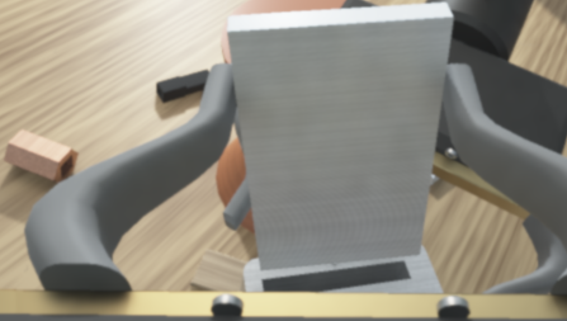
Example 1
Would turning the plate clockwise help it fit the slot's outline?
No.
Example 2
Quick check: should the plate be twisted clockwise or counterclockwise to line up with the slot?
counterclockwise
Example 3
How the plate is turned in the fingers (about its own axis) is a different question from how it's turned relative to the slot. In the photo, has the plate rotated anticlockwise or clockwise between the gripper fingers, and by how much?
It has rotated 7° anticlockwise between the fingers.
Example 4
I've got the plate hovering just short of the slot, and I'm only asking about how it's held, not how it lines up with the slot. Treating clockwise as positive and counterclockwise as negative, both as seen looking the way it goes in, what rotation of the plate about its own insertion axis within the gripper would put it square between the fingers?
7°
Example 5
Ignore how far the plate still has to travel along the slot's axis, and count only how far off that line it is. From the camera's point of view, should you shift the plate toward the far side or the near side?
The far side
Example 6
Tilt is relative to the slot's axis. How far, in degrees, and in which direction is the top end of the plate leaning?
11° to the left
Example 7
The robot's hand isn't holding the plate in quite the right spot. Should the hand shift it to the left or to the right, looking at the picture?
It should shift it to the right.
